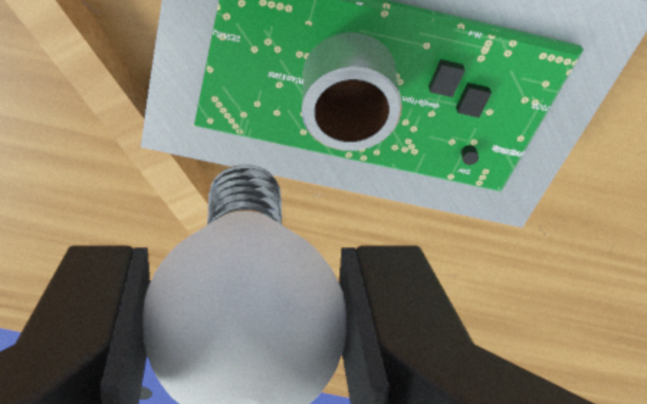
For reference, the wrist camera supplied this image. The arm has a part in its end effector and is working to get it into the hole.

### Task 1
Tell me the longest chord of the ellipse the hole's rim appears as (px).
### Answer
76 px
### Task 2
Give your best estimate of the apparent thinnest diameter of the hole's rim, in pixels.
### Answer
63 px
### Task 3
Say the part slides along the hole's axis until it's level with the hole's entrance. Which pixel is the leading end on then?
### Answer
[251, 130]
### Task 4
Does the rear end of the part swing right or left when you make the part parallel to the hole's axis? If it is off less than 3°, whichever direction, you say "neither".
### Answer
left
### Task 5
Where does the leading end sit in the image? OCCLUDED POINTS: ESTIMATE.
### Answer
[244, 191]
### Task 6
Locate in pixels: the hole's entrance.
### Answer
[351, 111]
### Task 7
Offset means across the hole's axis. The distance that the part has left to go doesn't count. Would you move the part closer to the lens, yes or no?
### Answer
Yes
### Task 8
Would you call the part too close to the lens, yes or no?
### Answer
No
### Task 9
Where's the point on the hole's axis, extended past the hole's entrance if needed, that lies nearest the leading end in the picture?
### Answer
[356, 172]
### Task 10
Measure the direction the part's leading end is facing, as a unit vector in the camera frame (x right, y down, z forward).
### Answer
[0.00, -0.65, 0.76]
